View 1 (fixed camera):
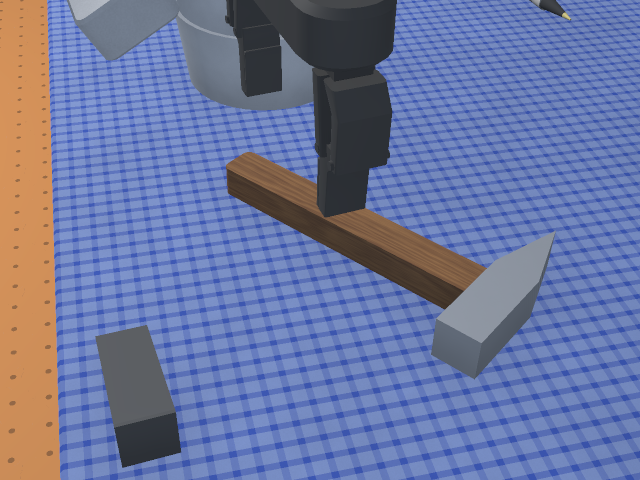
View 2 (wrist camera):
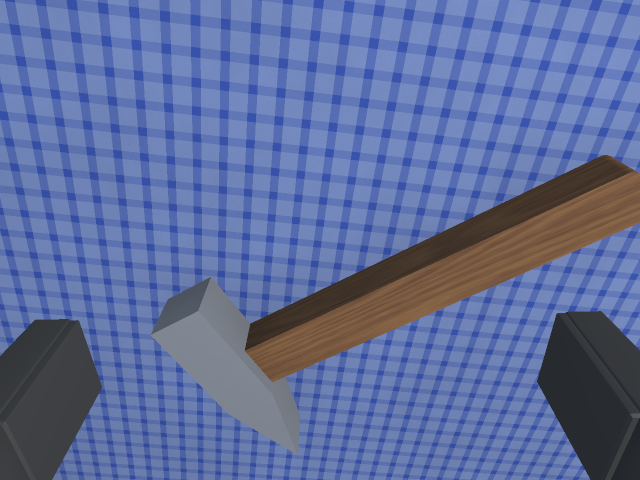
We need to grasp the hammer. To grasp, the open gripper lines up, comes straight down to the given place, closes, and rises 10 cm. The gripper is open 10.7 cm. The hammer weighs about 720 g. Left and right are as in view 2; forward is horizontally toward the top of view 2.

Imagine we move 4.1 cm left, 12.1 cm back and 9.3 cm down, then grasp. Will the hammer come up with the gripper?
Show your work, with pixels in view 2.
Open fingertips: (145, 401) and (342, 398)
Their height above the table: 3.4 cm
Way in: clear.
Between the pads: nothing. They close 0.3 cm short of it.
Answer: No.

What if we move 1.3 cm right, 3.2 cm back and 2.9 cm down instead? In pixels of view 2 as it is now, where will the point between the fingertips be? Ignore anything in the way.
(358, 362)

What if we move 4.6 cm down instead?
(318, 251)

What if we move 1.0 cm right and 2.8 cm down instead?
(351, 282)

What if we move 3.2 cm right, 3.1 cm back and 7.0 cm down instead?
(399, 287)

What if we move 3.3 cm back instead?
(317, 443)

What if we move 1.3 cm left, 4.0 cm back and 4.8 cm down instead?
(282, 343)

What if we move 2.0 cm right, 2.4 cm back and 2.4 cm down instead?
(382, 356)
